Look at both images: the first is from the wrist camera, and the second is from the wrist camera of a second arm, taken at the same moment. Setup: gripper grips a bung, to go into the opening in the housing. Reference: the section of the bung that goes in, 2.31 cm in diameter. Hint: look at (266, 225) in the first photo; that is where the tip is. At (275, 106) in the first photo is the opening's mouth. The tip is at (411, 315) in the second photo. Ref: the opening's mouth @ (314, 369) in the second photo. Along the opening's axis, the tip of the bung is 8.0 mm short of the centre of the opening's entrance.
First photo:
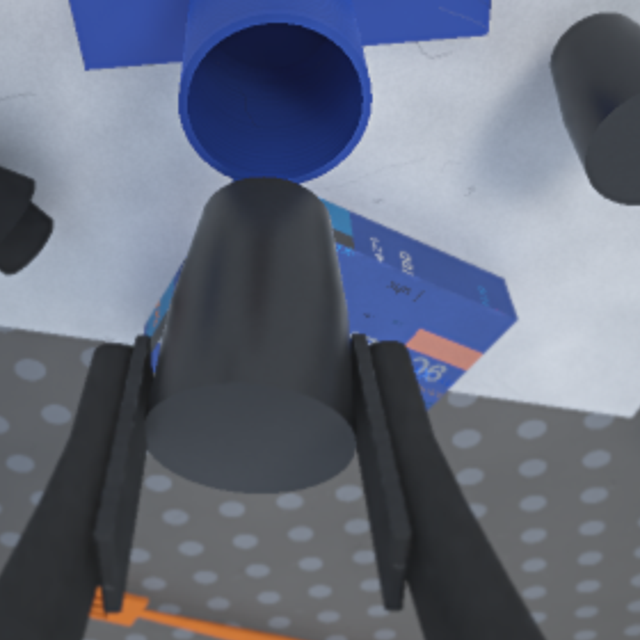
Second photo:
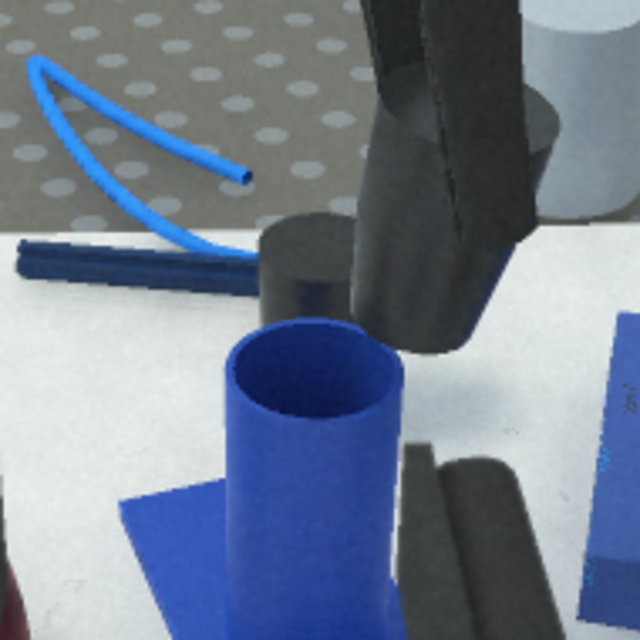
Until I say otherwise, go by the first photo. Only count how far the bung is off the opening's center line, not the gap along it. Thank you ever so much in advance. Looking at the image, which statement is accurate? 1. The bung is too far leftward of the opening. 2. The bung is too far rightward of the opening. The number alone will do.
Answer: 1
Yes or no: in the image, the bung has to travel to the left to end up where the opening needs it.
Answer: No
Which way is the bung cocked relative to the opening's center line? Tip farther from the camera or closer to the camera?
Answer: Closer
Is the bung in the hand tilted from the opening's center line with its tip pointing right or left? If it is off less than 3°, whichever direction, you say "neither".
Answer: Right
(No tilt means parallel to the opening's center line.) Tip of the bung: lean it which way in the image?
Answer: Left
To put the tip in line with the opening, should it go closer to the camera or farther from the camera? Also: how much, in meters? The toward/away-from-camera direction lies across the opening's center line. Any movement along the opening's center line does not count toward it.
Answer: Closer, 0.0141 m
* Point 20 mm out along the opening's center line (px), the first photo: (279, 190)
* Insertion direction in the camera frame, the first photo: [-0.01, -0.67, 0.75]
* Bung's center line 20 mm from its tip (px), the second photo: (443, 201)
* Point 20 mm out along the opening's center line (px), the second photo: (317, 254)
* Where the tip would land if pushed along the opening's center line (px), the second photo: (408, 360)
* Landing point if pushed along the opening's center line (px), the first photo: (265, 192)
